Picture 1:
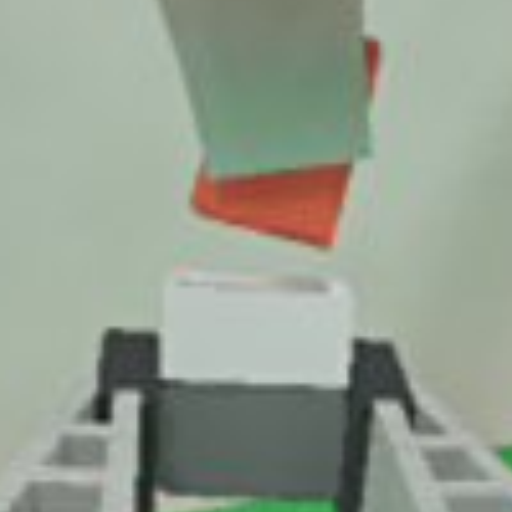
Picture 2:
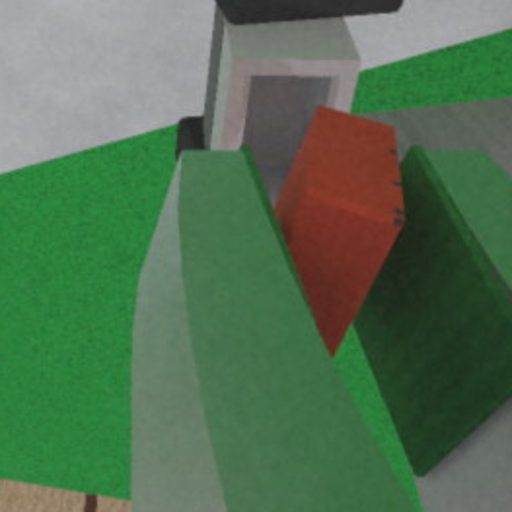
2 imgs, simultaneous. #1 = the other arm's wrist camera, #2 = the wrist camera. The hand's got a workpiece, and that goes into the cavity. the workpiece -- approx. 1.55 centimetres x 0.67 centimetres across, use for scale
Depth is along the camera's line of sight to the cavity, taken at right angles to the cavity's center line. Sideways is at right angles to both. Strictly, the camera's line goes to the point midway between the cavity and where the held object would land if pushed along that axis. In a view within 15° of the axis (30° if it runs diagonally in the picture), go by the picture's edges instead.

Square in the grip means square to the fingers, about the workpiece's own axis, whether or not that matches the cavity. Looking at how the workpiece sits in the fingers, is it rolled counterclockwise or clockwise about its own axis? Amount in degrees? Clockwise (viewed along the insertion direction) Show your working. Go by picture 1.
Across its leading end, its midline runs from [196, 213] to [324, 247]
Square in the fingers, that would run from [195, 211] to [323, 248]
So it's rolled about 11° clockwise
So: 11 degrees clockwise

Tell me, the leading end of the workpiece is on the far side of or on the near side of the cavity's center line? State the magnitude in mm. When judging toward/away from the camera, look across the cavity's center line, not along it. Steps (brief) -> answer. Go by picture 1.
Picture 1: leading end at [259, 230], cavity at [256, 283]
Picture 2: leading end at [322, 187], cavity at [280, 148]
Let g be the gap along the axis, d the offset away from picture 1's camera, and s the offset to the right in picture 1
s ≈ 0.0 mm
In picture 1 it looks 5.8 mm out along the axis: 0.99 g + 0.16 d = 5.8
In picture 2 it looks 3.0 mm across the axis (right is positive): -0.93 d + 0.37 s = 3.0
Solving: g = 6.4 mm, d = -3.2 mm
So: 3.2 mm to the near side

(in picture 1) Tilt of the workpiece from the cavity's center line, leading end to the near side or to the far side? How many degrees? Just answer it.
13 degrees to the near side

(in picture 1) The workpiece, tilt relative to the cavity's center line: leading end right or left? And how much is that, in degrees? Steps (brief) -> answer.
Leading end at [259, 230]
10 mm back along its center line: [284, 142]
If it were straight, that would be at [265, 138]
The difference has a component of 19.6 px right
At about 9.18 px/mm, that's 19.6 / 9.18 = 2.1 mm
Its tail end leans asin(2.1 / 10) = 12° that way, so its leading end points left
So: 12 degrees left

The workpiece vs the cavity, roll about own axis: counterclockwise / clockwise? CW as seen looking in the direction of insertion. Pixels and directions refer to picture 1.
Clockwise

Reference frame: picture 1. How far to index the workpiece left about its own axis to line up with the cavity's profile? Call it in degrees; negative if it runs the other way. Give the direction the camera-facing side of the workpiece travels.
-13

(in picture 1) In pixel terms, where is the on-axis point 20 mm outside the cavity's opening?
[266, 104]

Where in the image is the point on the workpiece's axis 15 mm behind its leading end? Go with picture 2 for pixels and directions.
[315, 250]

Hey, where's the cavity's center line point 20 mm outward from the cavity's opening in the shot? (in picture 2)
[306, 275]

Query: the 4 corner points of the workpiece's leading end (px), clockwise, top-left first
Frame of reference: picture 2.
[322, 109], [386, 129], [322, 260], [265, 239]

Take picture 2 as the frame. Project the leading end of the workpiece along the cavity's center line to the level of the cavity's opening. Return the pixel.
[313, 151]

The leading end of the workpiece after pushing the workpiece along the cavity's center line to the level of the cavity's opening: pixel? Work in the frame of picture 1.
[256, 288]

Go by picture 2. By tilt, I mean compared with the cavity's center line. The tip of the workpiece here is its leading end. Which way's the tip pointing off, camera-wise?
Away from the camera.
